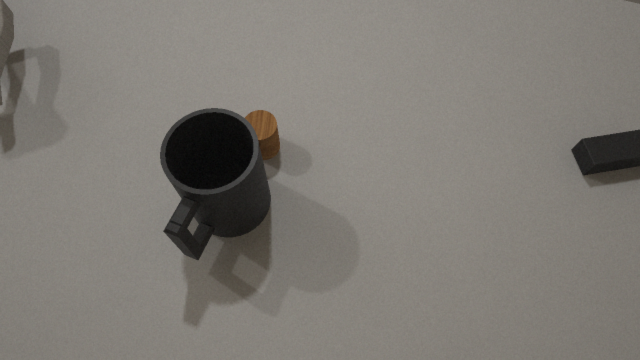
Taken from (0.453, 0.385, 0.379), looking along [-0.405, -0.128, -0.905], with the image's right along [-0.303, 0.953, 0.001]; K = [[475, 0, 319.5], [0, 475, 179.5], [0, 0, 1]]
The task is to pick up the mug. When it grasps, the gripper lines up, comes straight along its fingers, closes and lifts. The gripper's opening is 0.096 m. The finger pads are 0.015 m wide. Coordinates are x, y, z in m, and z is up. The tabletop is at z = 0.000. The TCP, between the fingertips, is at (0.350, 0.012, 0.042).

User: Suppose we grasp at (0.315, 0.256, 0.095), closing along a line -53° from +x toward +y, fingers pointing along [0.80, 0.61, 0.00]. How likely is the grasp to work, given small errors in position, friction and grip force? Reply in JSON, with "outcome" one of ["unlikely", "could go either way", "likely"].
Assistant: {"outcome": "likely"}
